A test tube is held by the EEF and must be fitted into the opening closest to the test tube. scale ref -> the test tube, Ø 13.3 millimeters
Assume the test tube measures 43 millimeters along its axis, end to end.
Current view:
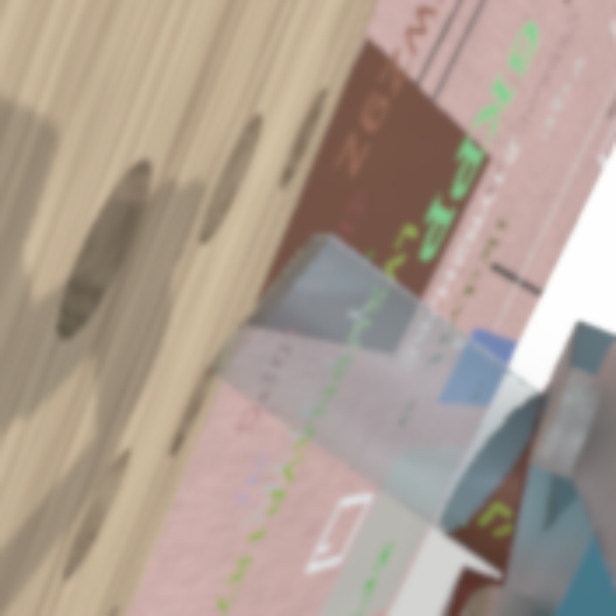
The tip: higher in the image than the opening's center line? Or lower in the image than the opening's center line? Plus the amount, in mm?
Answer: 0.9 mm higher
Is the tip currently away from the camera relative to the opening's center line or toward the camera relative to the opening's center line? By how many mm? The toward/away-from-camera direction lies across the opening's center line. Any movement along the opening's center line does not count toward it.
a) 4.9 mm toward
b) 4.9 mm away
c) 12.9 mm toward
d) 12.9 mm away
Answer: b
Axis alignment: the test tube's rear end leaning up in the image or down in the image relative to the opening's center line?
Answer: down
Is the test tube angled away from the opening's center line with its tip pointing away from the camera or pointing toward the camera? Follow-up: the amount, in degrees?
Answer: 7.3 degrees toward
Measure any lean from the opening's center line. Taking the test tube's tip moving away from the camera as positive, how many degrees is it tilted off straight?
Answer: -7.3°
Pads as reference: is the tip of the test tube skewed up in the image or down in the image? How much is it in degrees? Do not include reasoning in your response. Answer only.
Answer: 16.6 degrees up
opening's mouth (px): [106, 249]
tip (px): [264, 296]
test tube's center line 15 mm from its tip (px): [424, 412]
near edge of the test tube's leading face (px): [264, 299]
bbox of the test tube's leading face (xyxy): [211, 234, 314, 361]
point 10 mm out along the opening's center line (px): [245, 302]
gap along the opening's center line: 10.5 mm
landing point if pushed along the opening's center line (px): [126, 243]
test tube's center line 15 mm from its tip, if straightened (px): [452, 369]
